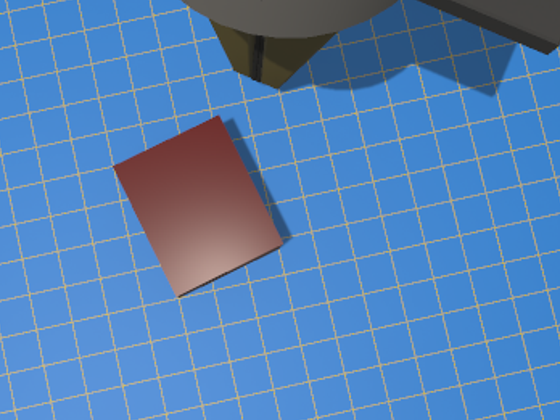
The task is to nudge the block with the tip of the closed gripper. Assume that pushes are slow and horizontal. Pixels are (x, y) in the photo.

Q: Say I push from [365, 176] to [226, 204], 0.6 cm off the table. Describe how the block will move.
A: It slides along with almost no turn.
